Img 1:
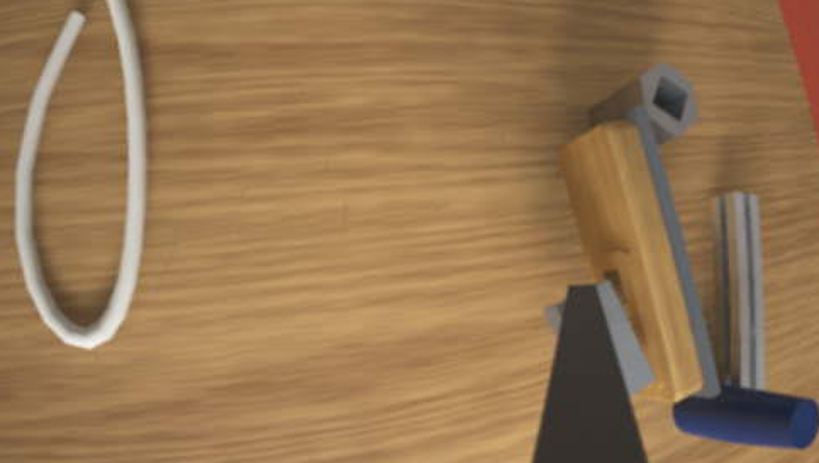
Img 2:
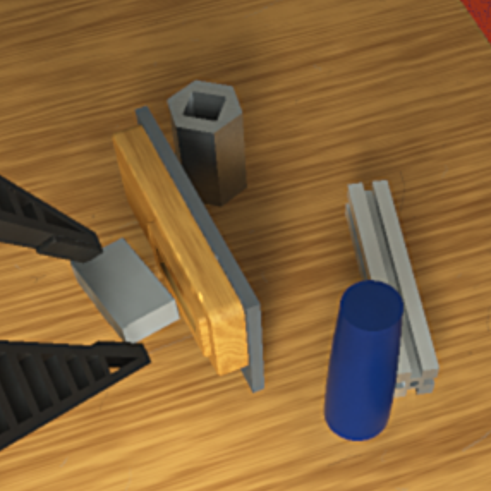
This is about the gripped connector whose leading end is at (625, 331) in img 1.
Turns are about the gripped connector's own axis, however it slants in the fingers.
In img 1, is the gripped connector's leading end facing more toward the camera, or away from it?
away

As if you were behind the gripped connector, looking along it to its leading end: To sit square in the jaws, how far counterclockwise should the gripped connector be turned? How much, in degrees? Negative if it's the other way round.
-27
